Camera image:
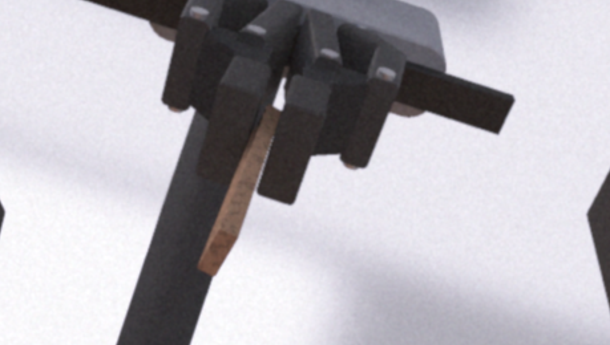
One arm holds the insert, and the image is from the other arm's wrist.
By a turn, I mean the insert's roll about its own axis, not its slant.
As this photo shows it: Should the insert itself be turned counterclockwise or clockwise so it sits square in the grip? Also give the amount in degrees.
counterclockwise, 10.9°

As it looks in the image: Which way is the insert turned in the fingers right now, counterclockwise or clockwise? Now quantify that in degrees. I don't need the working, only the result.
clockwise, 10.9°

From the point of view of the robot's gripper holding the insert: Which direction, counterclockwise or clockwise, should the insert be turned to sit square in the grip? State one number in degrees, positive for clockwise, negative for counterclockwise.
10.9

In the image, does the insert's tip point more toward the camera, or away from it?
toward
